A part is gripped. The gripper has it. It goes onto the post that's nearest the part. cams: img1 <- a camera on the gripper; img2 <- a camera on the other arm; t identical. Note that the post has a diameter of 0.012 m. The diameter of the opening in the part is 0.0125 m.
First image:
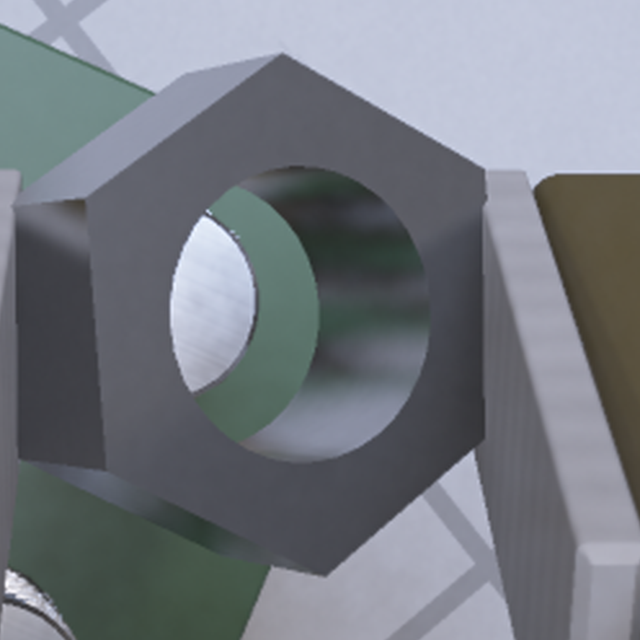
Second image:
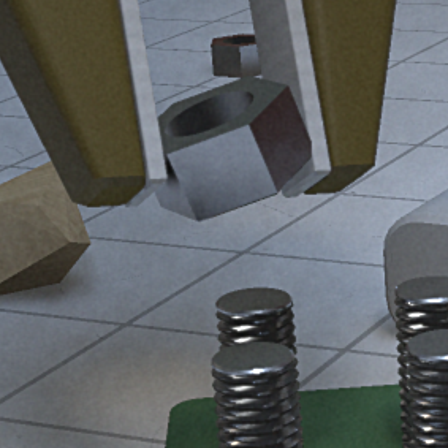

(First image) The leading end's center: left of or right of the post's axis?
Left

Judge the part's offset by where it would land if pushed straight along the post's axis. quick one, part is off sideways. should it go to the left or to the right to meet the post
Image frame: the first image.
to the right

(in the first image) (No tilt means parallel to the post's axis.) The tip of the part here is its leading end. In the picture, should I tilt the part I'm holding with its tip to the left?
No

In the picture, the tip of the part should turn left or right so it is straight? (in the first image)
right

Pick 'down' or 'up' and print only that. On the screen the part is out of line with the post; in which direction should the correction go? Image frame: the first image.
up

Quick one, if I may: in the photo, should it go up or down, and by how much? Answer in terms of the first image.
Up, 1.3 mm

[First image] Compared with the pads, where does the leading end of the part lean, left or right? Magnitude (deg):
Left, 25 degrees

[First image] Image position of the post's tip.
x=159, y=300

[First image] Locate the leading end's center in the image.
x=200, y=313

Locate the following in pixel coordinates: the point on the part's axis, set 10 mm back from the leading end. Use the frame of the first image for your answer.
x=301, y=313

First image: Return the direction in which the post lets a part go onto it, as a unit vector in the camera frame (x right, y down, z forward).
[-0.11, 0.10, 0.99]

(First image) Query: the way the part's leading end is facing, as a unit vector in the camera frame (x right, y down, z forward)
[-0.42, 0.08, 0.90]

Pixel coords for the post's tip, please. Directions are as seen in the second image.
x=252, y=355

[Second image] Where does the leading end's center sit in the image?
x=239, y=181

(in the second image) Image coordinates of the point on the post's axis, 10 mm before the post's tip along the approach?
x=246, y=287

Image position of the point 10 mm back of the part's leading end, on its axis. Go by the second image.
x=210, y=115

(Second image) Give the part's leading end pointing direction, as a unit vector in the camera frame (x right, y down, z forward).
[0.32, 0.82, 0.48]

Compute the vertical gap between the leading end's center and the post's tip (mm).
24.5 mm

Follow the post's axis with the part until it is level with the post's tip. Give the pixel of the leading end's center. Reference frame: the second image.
x=253, y=352

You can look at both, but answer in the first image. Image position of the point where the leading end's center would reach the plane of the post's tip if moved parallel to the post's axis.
x=147, y=323
